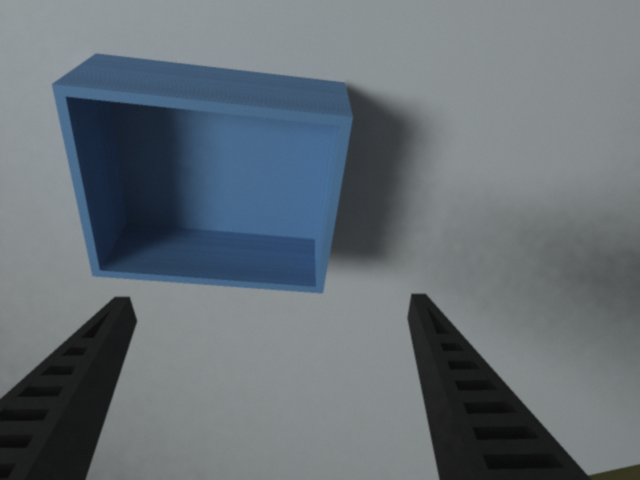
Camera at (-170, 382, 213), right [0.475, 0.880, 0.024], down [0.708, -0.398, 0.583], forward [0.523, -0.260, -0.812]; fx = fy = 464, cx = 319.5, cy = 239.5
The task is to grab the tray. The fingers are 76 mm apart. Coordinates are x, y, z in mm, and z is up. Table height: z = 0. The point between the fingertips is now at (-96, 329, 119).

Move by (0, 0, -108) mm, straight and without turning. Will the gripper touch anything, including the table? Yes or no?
No

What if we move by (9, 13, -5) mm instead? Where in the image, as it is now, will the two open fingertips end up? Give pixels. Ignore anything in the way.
(194, 301) and (458, 298)
